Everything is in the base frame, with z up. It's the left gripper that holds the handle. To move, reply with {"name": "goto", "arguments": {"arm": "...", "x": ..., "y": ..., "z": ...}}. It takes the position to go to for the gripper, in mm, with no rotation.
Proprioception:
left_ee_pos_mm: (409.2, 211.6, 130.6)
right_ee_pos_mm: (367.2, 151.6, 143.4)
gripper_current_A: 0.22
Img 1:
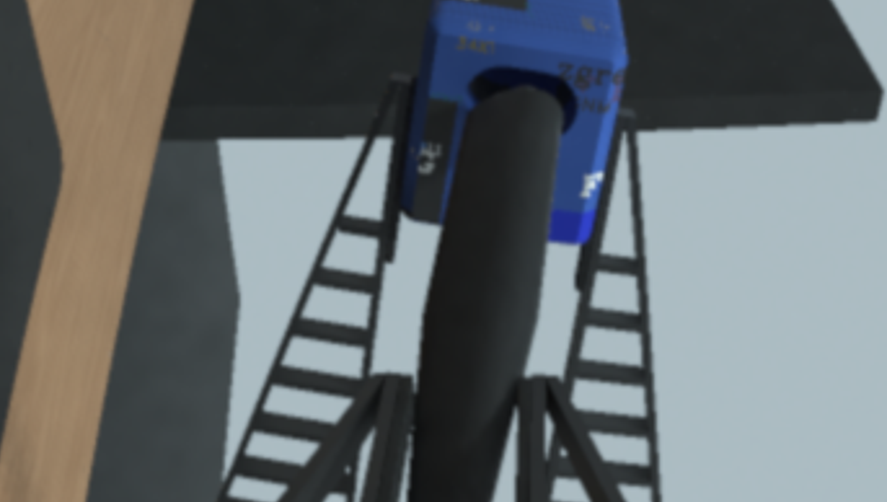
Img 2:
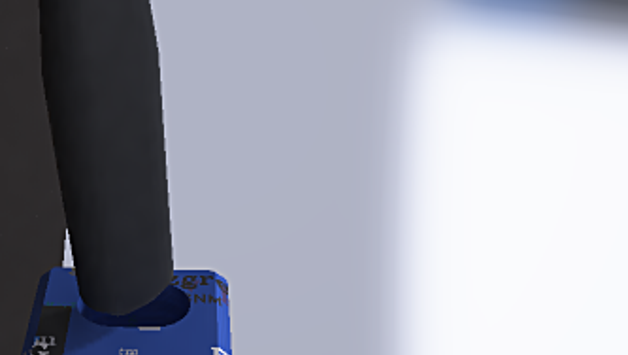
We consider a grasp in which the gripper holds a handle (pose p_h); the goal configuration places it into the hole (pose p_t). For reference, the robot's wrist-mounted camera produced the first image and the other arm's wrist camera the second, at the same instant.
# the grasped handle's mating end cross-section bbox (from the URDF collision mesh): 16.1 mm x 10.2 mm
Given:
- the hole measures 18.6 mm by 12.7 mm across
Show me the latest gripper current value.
0.22 A
